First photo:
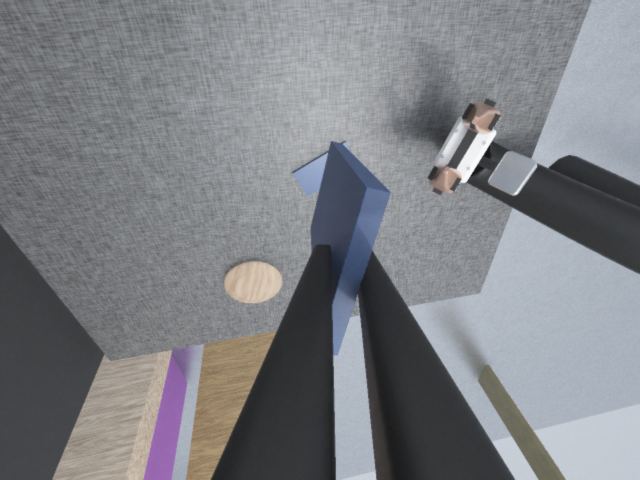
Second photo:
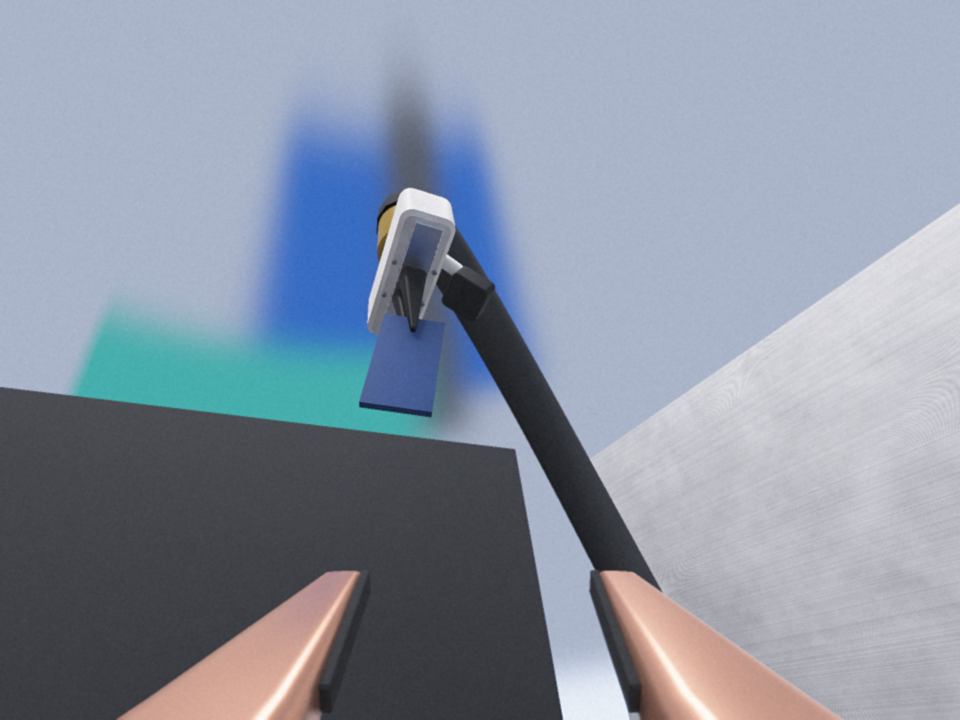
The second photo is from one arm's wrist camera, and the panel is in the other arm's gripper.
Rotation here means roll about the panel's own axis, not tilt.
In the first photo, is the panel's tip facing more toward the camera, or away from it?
away
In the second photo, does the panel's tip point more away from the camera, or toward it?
toward
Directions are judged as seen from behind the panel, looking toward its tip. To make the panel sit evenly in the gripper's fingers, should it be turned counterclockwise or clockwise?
counterclockwise
